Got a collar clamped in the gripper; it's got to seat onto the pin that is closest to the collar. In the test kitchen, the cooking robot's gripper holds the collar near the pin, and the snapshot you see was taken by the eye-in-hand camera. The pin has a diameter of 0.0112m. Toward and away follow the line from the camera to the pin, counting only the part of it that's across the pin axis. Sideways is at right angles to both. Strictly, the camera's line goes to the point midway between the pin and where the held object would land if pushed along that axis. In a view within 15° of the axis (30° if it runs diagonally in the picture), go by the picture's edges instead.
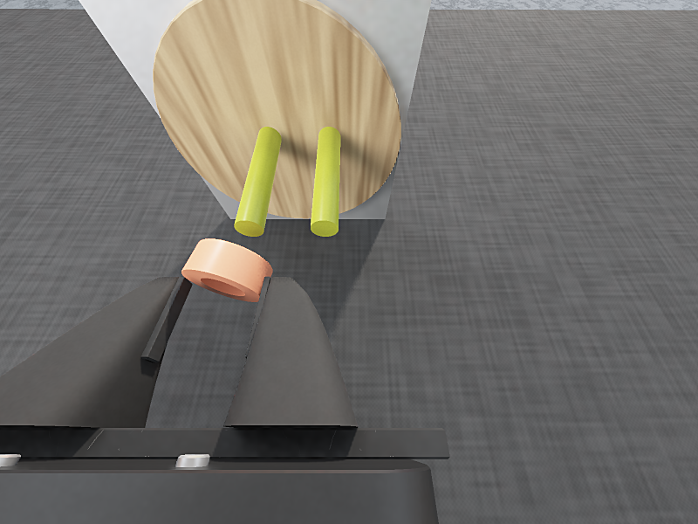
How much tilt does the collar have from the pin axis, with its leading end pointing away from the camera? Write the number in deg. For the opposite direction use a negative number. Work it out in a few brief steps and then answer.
Leading end at (237, 259)
10 mm back along its center line: (225, 282)
If it were straight, that would be at (231, 283)
The difference has a component of 1.0 px away from the camera
At about 0.97 px/mm, that's 1.0 / 0.97 = 1.0 mm
Its tail end leans asin(1.0 / 10) = 6° that way, so its leading end points towards the camera
Final answer: -6

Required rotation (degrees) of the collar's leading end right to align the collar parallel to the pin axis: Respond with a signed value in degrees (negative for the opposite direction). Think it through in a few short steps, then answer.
Leading end at (237, 259)
10 mm back along its center line: (225, 282)
If it were straight, that would be at (231, 283)
The difference has a component of 5.9 px left
At about 3.07 px/mm, that's 5.9 / 3.07 = 1.9 mm
Its tail end leans asin(1.9 / 10) = 11° that way, so its leading end points right
Final answer: -11

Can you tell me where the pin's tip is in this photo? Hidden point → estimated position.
(249, 228)

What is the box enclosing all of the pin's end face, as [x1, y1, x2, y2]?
[234, 220, 263, 236]

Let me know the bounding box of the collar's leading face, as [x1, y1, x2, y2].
[199, 238, 272, 275]

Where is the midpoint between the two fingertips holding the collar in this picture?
(227, 279)

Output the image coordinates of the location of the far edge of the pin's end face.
(247, 235)

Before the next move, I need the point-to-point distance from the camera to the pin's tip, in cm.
10.7 cm

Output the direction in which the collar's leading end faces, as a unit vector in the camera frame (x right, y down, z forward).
[0.22, -0.87, 0.45]

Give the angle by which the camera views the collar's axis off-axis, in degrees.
71

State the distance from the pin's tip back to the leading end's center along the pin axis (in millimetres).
13.3

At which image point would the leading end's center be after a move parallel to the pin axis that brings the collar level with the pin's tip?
(244, 229)
